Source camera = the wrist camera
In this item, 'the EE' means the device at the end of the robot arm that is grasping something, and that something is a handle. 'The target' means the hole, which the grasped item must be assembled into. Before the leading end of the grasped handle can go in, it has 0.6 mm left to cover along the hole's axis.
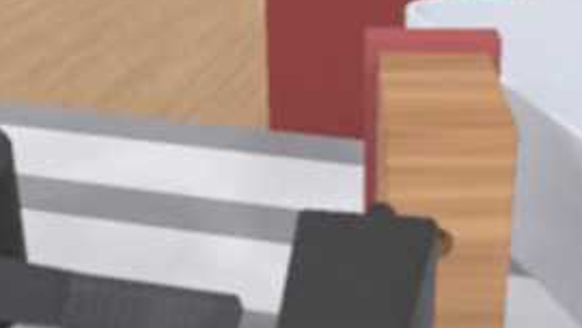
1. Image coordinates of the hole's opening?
(435, 245)
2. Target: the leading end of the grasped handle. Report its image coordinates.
(381, 214)
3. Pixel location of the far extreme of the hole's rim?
(437, 260)
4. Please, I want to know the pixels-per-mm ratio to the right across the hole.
5.2
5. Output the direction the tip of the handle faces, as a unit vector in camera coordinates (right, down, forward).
[0.15, -0.38, 0.91]
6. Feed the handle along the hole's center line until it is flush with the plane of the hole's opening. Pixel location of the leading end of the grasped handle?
(381, 213)
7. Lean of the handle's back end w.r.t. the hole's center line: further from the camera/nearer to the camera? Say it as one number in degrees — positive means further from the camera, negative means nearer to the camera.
-2
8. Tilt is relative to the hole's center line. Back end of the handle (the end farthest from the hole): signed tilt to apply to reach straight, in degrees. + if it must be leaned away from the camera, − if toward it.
2°
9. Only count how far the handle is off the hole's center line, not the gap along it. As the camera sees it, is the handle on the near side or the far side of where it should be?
the near side
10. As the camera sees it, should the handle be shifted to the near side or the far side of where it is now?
the far side
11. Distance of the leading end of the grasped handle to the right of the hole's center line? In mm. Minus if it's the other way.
-9.6
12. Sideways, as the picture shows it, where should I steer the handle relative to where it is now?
Further right
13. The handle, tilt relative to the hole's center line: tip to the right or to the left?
Right
